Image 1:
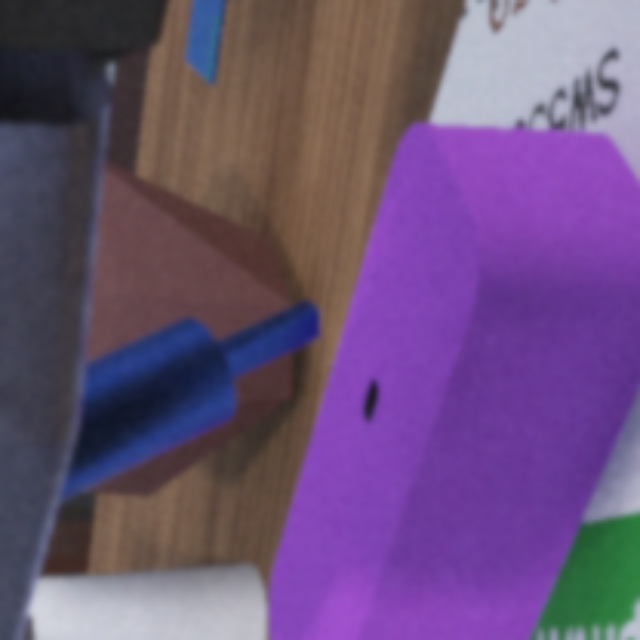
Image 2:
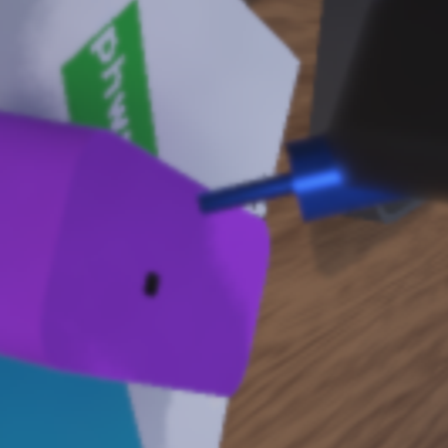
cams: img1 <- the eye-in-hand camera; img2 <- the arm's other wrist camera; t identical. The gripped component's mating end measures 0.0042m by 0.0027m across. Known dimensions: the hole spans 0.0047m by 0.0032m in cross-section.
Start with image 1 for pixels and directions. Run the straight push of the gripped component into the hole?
No. Swing the gripped component's back end 26 degrees toward the top of the picture and 14 degrees away from the viewer, pivoting on its leading end. Twist it 3 degrees clockwise, as seen from its back end. Shift the gripped component 8.4 mm toward the bottom of the picture and 18.4 mm away from the viewer. Then guide it straight in.

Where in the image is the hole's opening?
x=371, y=400

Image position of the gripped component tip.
x=312, y=318

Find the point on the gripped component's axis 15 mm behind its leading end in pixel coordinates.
x=185, y=378

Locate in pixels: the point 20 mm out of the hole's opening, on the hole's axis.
x=193, y=392

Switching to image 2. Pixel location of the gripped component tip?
x=199, y=204

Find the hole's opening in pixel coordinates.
x=151, y=284

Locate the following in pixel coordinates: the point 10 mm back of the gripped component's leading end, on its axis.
x=273, y=187

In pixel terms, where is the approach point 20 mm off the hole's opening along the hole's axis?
x=277, y=310

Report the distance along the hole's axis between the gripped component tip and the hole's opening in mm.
12.8 mm

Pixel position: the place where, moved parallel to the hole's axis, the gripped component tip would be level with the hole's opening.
x=115, y=188

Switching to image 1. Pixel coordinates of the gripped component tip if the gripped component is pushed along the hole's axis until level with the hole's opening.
x=437, y=324
